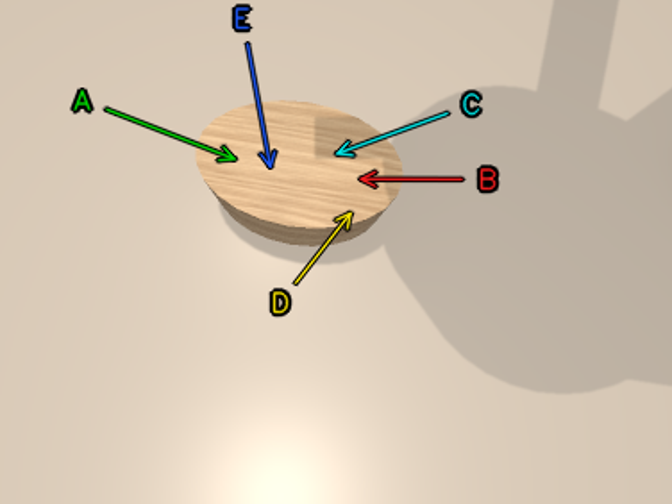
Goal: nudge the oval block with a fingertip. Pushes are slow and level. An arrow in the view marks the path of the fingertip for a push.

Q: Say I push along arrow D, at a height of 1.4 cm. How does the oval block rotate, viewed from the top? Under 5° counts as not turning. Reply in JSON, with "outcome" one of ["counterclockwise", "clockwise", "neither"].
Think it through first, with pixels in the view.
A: The push goes from [295, 283] to [350, 213].
In the view, it goes mostly up.
The center of mass is at [298, 181]. Projected to the push's height, it's at [298, 186].
The push's line passes right of the center of mass.
Pushing up, right of the center of mass, turns it counterclockwise.
Answer: {"outcome": "counterclockwise"}
